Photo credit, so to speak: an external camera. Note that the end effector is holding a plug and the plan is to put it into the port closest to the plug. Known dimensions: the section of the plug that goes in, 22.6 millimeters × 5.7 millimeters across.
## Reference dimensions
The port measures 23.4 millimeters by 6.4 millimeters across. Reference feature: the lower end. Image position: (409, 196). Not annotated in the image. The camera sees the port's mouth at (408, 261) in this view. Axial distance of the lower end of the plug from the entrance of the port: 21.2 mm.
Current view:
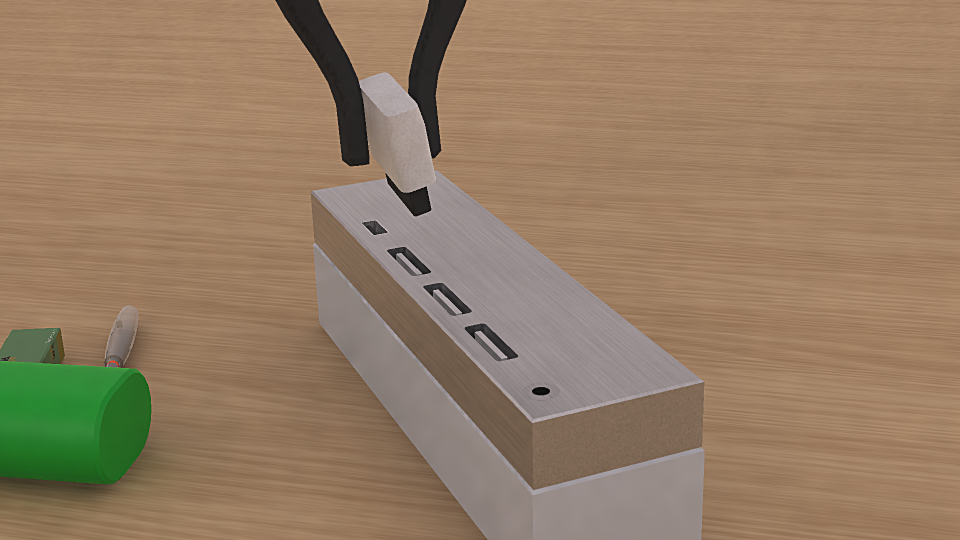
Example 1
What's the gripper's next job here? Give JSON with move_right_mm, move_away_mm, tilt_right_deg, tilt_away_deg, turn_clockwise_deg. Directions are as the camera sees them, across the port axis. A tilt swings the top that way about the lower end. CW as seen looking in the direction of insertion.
{"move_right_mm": -1.2, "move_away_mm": 1.3, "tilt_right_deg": 8, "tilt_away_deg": 13, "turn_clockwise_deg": 0}
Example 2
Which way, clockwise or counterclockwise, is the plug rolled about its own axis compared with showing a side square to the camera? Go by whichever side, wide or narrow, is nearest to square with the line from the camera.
Counterclockwise
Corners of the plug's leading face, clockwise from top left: (386, 183), (404, 176), (432, 210), (414, 217)
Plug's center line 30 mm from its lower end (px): (390, 109)
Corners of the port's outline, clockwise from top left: (385, 249), (405, 246), (432, 272), (412, 276)
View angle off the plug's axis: 57.5 degrees
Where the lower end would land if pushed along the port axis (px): (412, 262)
